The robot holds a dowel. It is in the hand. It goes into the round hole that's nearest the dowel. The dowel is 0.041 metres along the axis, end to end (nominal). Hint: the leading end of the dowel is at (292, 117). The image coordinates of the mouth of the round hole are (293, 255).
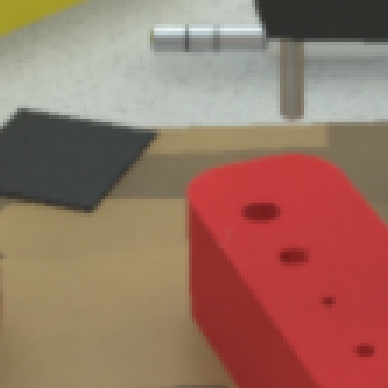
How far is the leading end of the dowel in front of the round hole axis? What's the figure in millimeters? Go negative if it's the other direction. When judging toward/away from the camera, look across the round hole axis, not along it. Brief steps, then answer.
Leading end at (292, 117), round hole at (293, 255)
Gap along the axis ≈ 34.9 mm
Pushed straight in, it lands at (293, 271)
Its miss has a component of 16.3 px toward the viewer
Scale that way ≈ 2.64 px/mm
Offset = 16.3 / 2.64 = 6.2 mm
Final answer: 6.2
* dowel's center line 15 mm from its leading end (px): (291, 48)
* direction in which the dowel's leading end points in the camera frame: [-0.01, 0.89, 0.46]
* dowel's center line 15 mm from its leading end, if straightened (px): (291, 47)
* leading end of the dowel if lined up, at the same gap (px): (292, 102)
